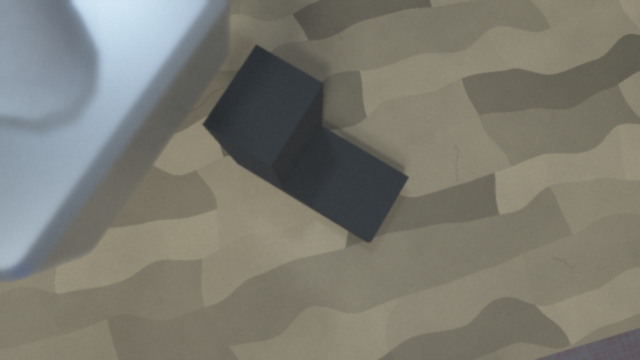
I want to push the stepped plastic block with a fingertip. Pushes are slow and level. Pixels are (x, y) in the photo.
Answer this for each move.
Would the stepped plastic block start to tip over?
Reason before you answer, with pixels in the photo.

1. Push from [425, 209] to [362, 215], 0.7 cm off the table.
Center of mass: [294, 146]
The push is 0.7 cm up, and the edge of the base is 2.8 cm past the center of mass.
Tipping takes table friction over about 4.0, and most tables have less.
Answer: No.
